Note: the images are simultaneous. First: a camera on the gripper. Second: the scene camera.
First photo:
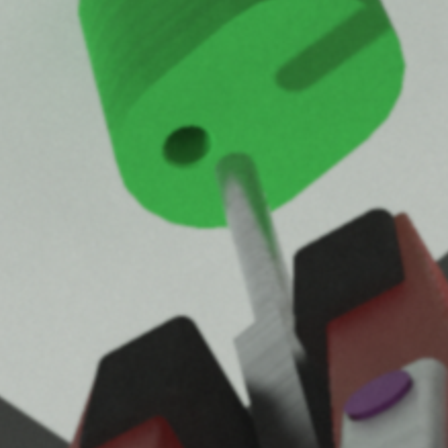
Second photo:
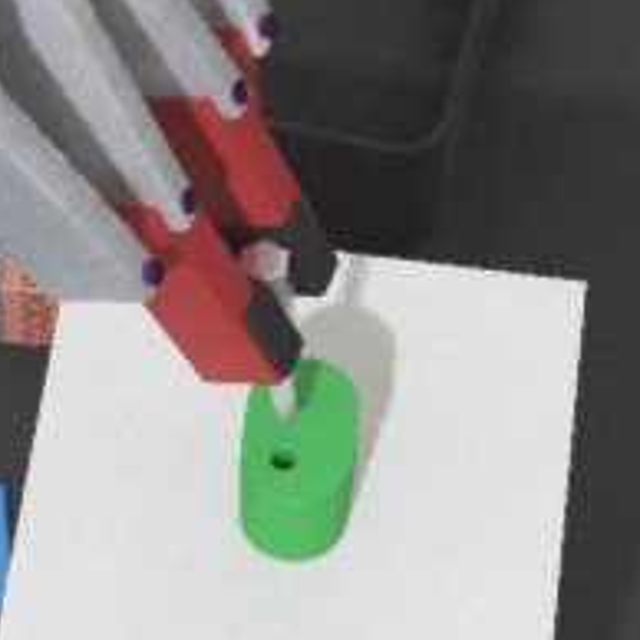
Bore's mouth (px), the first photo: [188, 146]
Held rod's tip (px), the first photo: [235, 170]
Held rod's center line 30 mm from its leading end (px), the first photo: [291, 362]
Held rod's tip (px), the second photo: [286, 419]
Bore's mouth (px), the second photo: [282, 458]
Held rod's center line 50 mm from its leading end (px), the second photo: [262, 260]
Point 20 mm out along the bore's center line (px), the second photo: [285, 404]
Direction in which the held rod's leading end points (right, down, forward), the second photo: [0.07, 0.53, 0.85]
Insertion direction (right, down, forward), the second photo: [-0.04, 0.48, 0.87]
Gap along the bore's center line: 7.6 mm
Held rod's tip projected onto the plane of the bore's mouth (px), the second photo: [285, 440]
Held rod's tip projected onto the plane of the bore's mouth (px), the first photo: [219, 122]

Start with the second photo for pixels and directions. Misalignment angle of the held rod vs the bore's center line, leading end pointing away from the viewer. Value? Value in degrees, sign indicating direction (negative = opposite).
-3

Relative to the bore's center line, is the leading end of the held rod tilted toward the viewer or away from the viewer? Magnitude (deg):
Toward, 3°

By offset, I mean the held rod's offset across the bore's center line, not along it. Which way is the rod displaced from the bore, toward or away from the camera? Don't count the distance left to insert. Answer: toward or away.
away

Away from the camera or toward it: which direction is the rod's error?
Away from the camera.

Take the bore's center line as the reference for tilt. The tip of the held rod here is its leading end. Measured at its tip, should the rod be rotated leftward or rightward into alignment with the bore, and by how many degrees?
Leftward, 7°

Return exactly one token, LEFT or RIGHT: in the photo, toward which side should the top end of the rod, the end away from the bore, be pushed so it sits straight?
RIGHT

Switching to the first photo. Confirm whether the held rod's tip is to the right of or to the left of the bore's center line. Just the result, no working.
Right

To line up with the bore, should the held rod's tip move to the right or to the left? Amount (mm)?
Left, 3.6 mm
